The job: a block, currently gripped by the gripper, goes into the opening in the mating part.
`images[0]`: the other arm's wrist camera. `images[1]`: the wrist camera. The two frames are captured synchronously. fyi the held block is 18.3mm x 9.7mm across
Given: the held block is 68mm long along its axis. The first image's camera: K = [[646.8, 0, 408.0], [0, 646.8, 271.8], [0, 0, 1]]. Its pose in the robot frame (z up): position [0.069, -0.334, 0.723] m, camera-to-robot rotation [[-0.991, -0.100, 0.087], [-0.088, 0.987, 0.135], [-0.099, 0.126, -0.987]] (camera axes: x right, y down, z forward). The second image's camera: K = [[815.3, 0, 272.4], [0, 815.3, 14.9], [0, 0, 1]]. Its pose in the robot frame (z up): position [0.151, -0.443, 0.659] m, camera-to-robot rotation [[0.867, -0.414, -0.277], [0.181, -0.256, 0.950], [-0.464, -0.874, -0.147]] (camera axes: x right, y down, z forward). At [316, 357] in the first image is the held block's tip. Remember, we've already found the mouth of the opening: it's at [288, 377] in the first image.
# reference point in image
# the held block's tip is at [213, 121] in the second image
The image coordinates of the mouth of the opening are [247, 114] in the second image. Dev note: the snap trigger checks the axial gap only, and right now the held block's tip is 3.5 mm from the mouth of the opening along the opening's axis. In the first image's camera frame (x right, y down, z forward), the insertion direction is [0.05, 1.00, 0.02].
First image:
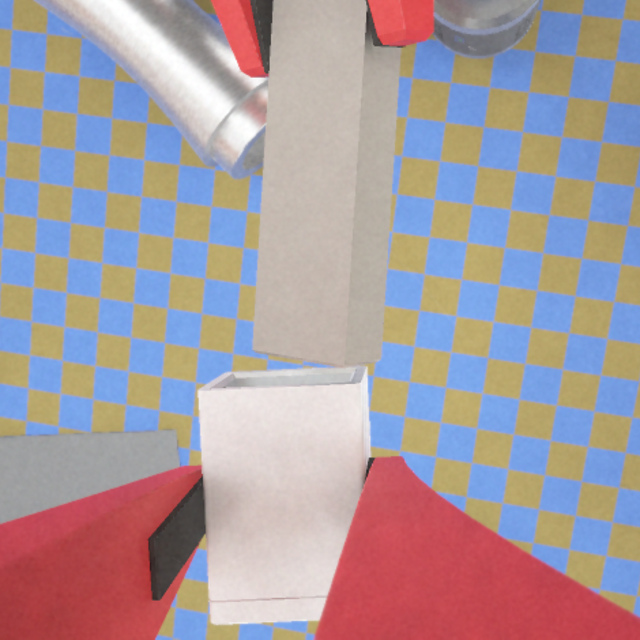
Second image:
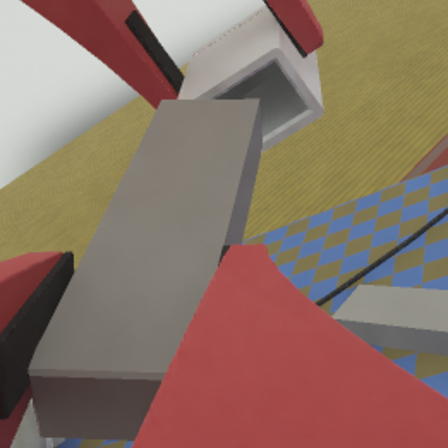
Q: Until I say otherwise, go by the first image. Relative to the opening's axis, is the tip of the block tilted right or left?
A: left

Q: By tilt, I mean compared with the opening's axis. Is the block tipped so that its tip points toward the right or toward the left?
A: Its tip points toward the left.

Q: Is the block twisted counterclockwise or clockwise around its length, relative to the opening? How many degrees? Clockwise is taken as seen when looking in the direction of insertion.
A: clockwise, 31 degrees

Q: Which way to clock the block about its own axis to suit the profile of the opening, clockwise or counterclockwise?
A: counterclockwise

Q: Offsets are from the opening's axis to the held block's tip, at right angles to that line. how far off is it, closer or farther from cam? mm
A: closer, 4 mm

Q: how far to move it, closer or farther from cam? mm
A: farther, 4 mm

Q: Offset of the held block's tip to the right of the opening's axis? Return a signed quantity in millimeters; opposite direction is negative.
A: 5

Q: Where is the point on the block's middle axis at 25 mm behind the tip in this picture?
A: [326, 200]

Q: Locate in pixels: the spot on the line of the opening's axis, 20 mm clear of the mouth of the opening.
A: [282, 255]

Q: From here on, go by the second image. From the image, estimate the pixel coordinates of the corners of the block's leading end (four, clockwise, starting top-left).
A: [165, 100], [257, 100], [260, 142], [169, 142]

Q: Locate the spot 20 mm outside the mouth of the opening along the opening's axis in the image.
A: [243, 161]

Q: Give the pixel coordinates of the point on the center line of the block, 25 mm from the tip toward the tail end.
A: [187, 195]

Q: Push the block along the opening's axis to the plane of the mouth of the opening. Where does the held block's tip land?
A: [214, 114]

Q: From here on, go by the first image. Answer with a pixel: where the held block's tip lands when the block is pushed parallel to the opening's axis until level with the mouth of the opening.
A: [317, 379]

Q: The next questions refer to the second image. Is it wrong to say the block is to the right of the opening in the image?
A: Yes

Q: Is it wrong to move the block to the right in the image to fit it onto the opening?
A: No
